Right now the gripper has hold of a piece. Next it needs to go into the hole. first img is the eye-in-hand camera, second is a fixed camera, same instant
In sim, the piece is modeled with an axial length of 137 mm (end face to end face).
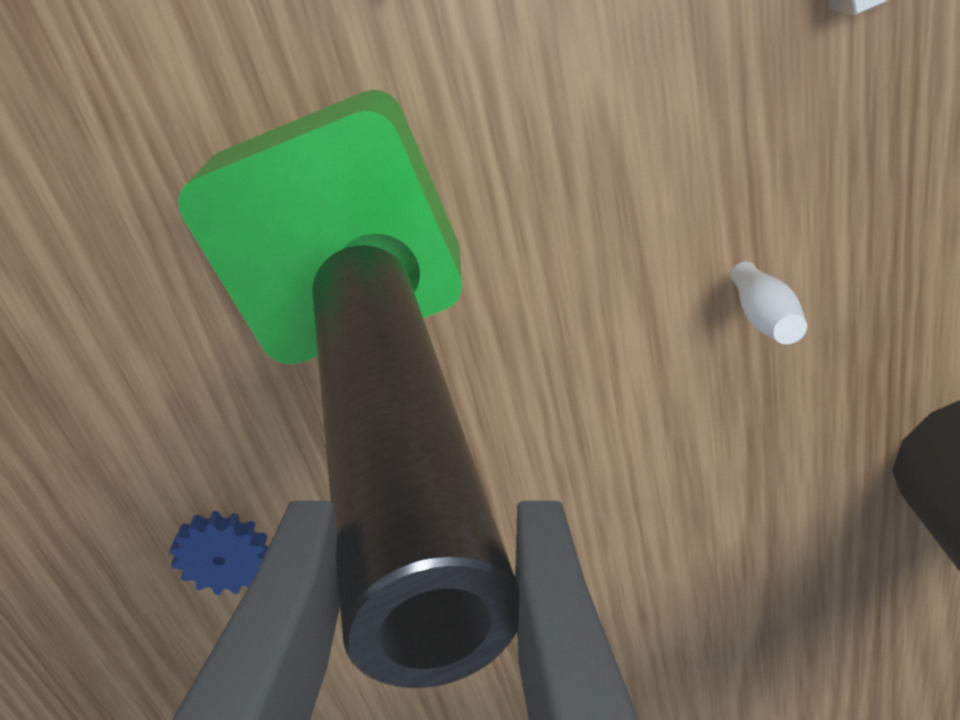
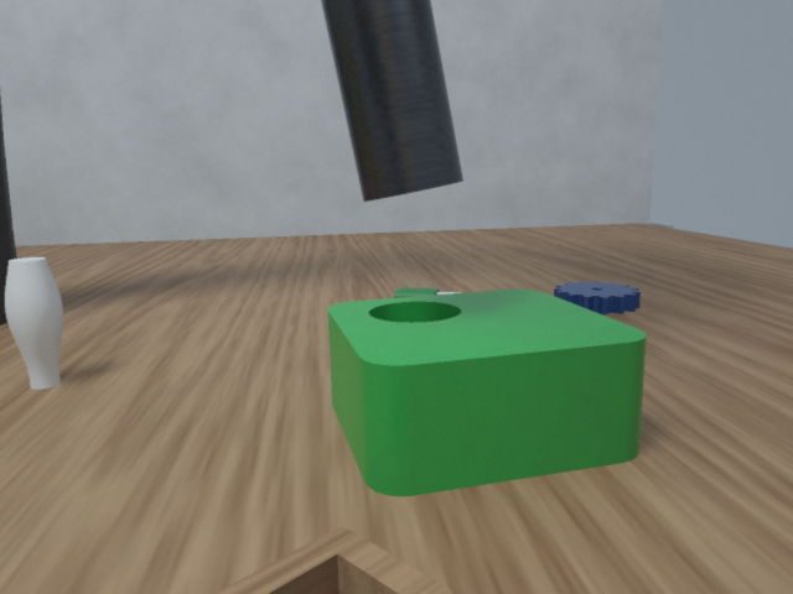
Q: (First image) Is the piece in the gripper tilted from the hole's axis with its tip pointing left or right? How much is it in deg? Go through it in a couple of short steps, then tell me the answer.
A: Tip at (362, 291)
50 mm back along its center line: (379, 370)
If it were straight, that would be at (345, 372)
The difference has a component of 33.1 px right
At about 3.82 px/mm, that's 33.1 / 3.82 = 8.7 mm
Its rear end leans asin(8.7 / 50) = 10° that way, so its tip points left
So: 10 degrees left

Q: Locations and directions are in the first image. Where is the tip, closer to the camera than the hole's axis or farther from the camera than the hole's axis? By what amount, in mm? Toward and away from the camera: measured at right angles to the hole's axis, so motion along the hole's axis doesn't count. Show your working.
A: The first image: tip at (362, 291), hole at (377, 273)
The second image: tip at (413, 191), hole at (414, 311)
Let g be the gap along the axis, d the offset away from the first image's camera, and s the offset to the right in the first image
s ≈ -4.1 mm
In the first image it looks 6.4 mm out along the axis: 0.41 g + 0.91 d + 0.02 s = 6.4
In the second image it looks 36.9 mm out along the axis: 0.97 g + 0.22 d + 0.07 s = 36.9
Solving: g = 40.9 mm, d = -11.3 mm
So: 11.3 mm closer
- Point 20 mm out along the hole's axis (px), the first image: (373, 296)
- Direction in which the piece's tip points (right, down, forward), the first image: [-0.22, -0.49, 0.84]
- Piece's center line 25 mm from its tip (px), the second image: (397, 108)
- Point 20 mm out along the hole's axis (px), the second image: (413, 252)
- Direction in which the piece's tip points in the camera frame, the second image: [0.20, 0.96, 0.18]
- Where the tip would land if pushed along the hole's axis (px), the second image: (415, 319)
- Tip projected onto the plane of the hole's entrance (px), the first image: (372, 243)

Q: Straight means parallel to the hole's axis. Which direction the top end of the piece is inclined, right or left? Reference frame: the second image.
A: It is inclined to the left.

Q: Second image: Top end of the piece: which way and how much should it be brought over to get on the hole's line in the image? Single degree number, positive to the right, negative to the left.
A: 10°
